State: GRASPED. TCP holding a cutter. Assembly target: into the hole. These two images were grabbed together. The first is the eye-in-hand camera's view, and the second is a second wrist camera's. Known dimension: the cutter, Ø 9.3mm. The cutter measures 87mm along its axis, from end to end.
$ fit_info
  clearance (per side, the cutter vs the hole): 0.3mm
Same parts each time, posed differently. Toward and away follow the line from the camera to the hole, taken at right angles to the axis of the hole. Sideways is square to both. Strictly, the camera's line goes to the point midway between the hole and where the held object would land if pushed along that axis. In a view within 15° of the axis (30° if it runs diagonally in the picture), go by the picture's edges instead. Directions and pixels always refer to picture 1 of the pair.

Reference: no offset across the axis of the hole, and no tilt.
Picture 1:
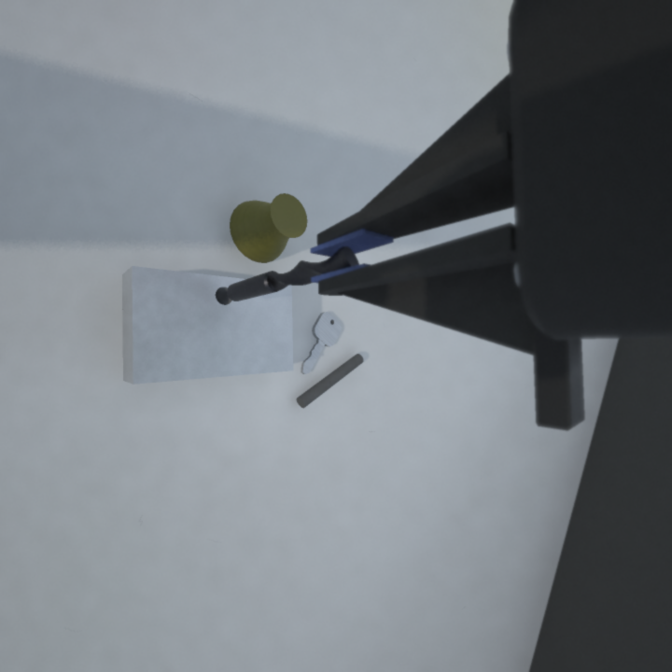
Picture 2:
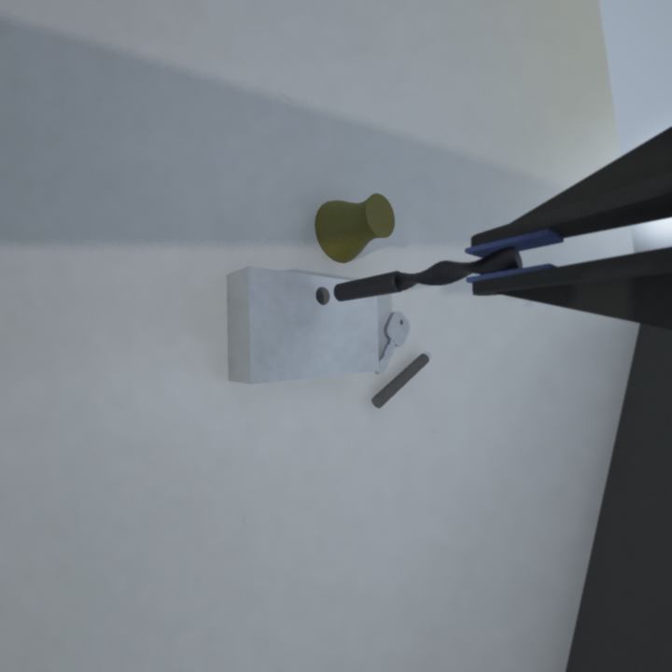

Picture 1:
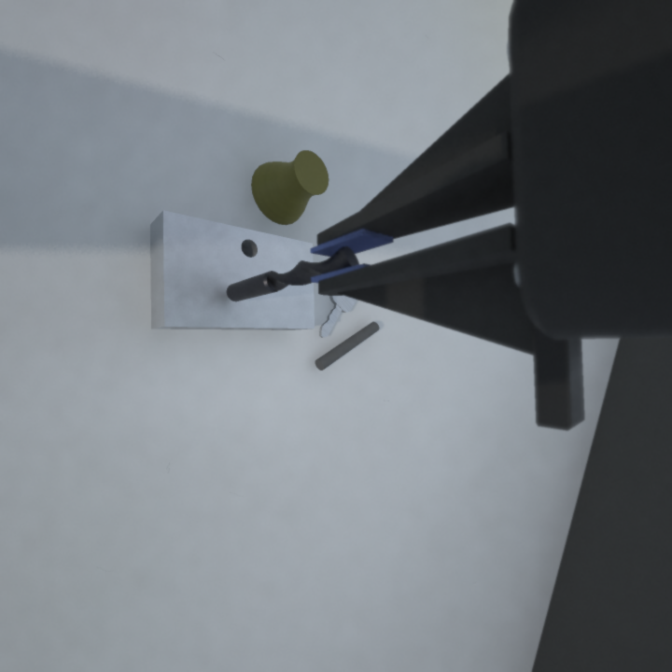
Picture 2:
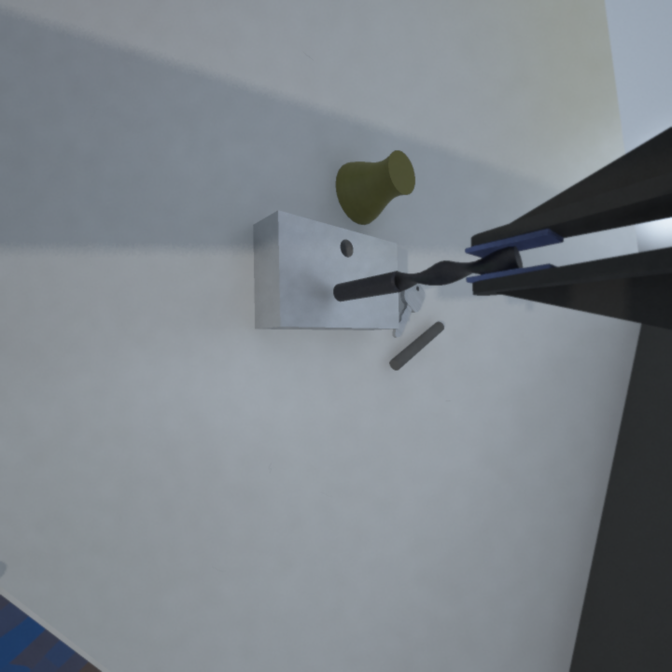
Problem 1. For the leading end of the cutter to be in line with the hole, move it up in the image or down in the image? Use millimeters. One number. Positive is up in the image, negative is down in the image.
18
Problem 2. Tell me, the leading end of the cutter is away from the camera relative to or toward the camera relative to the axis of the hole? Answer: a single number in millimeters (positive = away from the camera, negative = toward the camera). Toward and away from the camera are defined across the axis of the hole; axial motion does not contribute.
-22

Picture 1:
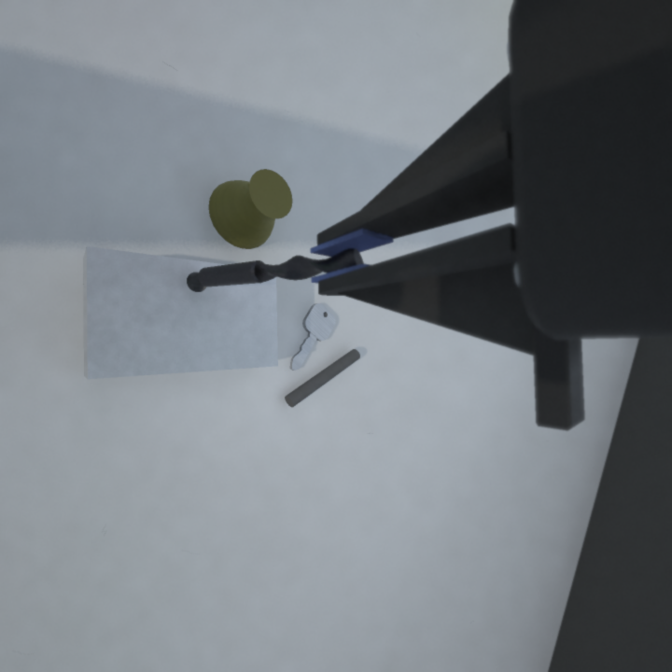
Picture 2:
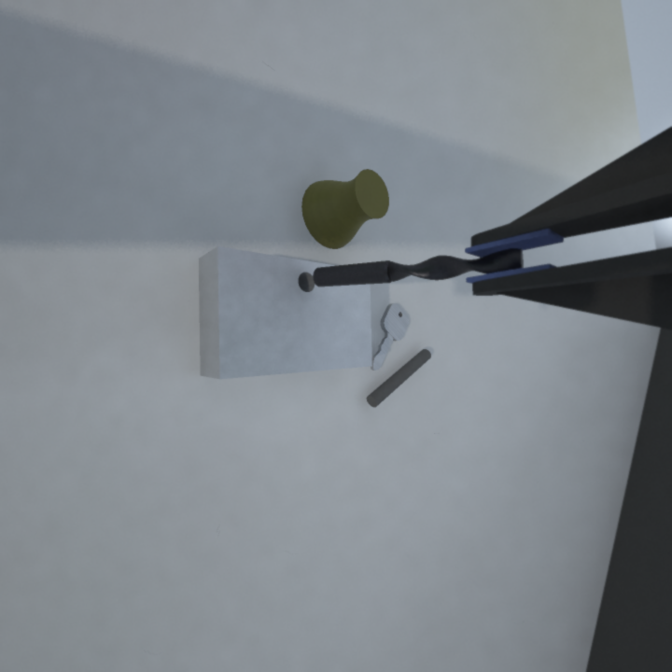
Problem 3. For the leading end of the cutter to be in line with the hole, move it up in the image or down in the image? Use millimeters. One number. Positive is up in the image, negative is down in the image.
0
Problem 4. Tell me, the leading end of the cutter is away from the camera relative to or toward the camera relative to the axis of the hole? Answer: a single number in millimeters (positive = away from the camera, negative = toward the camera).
3

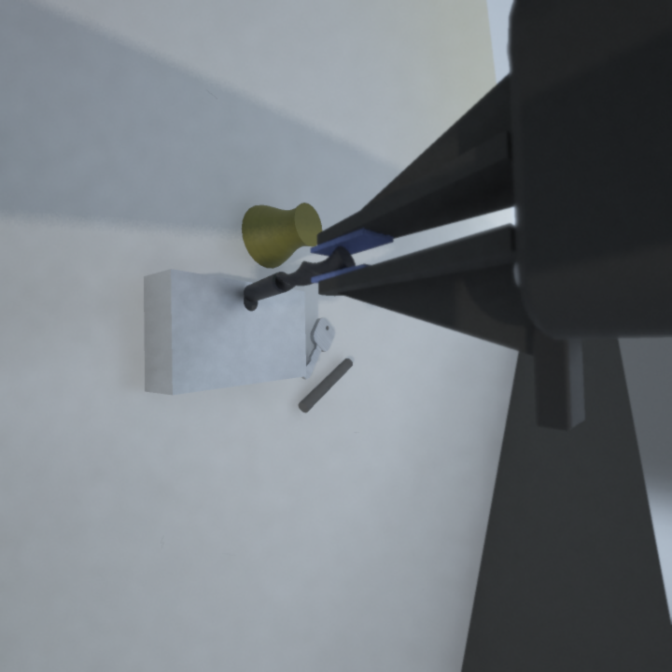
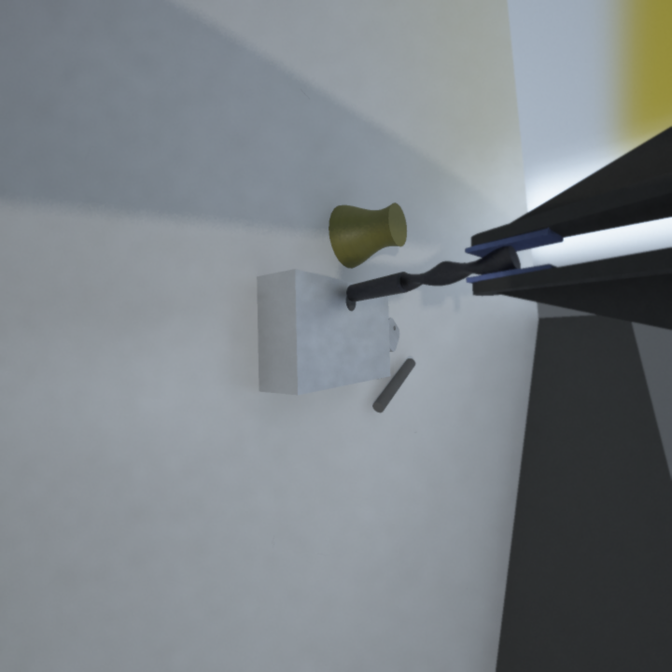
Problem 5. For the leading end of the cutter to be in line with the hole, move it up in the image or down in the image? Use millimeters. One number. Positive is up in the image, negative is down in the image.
-4

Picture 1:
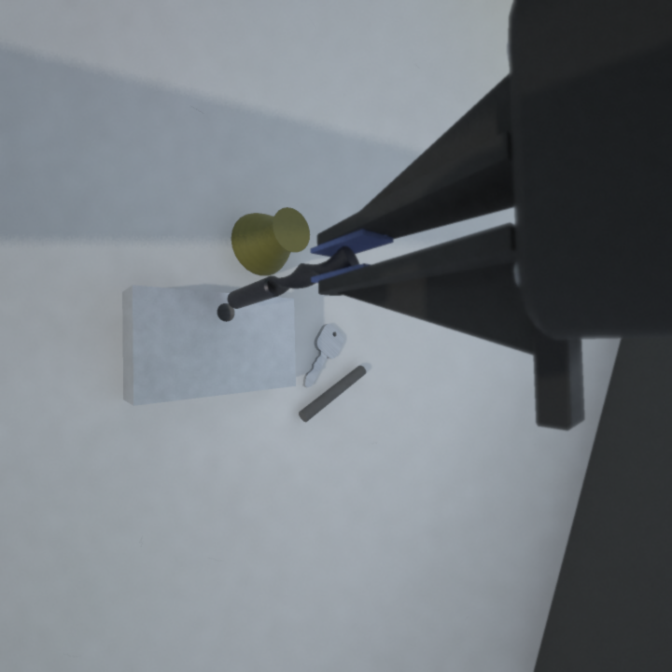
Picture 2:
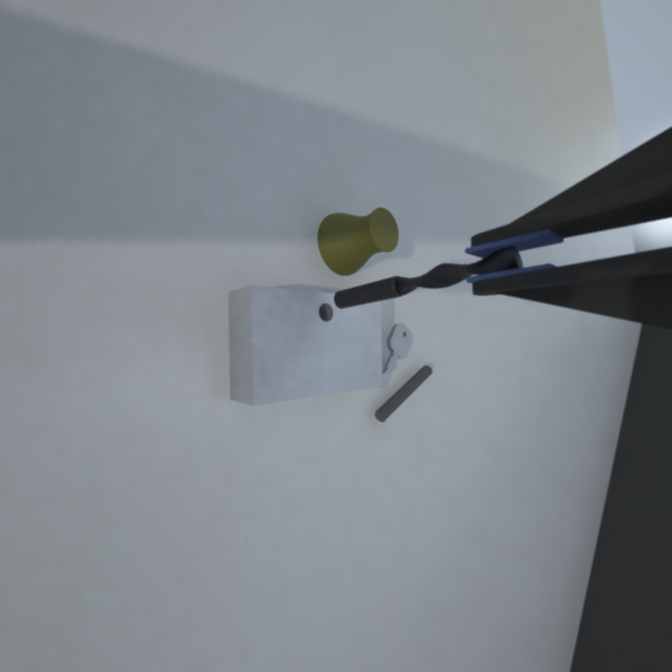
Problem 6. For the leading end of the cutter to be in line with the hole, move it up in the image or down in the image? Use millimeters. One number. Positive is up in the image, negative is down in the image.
-5
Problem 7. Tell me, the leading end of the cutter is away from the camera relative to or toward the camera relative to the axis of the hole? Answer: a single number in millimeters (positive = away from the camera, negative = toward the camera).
2
